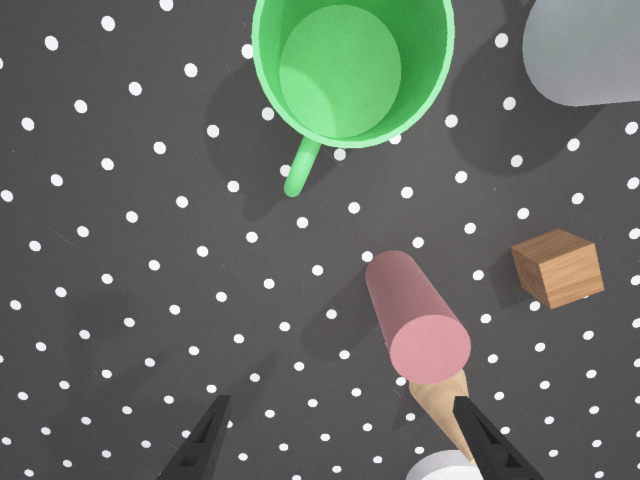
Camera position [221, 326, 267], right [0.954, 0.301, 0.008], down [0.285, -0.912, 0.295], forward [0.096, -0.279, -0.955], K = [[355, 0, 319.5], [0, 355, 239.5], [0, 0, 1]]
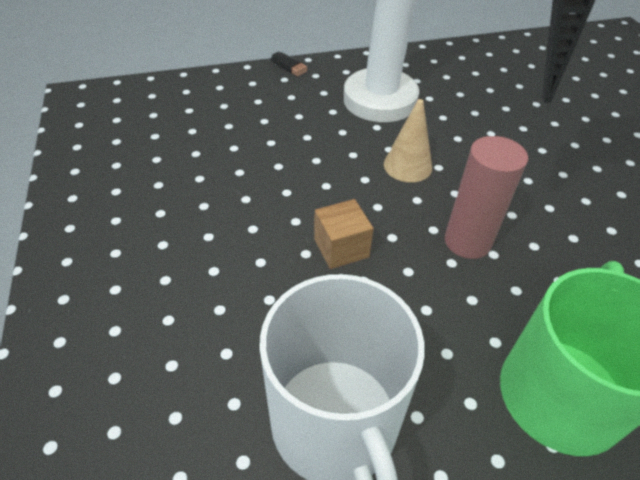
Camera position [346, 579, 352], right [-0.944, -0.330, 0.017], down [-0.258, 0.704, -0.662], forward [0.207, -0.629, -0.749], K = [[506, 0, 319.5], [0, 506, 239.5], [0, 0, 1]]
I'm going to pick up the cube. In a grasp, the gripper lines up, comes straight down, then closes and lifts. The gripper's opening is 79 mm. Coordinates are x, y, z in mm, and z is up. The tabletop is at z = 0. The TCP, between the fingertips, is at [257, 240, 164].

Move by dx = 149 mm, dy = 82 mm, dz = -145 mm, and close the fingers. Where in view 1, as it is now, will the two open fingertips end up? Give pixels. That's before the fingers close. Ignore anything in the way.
[507, 215] and [616, 216]

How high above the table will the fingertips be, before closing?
19 mm

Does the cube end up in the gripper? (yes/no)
no
